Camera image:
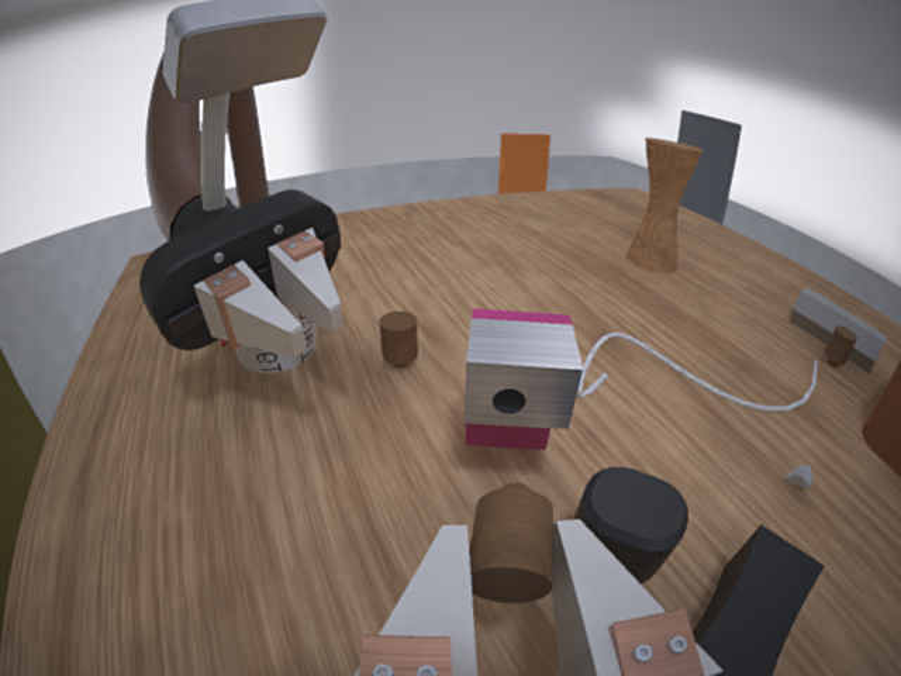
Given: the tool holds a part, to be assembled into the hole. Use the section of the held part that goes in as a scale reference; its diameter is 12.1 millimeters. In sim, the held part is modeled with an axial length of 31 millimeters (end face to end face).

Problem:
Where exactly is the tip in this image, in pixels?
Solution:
(515, 492)

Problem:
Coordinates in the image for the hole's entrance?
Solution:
(509, 401)

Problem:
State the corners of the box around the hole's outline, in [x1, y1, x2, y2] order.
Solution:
[492, 388, 526, 414]

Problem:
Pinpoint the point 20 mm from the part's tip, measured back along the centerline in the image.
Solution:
(511, 551)

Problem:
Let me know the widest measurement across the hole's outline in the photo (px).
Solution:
34

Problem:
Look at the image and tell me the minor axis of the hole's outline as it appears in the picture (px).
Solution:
25

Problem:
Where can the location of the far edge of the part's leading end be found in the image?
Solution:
(515, 501)

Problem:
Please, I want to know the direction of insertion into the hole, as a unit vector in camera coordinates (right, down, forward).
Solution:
[0.10, -0.55, 0.83]

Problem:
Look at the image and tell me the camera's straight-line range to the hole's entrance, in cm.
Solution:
16.2 cm

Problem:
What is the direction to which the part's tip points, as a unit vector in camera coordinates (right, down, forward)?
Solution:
[0.15, -0.54, 0.83]

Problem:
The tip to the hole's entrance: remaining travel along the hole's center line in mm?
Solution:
42.5 mm

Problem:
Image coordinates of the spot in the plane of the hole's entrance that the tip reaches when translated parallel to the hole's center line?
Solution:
(514, 397)

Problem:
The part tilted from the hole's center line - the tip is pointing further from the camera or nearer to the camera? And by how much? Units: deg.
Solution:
0°

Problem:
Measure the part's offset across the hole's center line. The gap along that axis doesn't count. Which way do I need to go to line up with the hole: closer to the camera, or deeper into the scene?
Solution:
Deeper into the scene.

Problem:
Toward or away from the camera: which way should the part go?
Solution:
Away from the camera
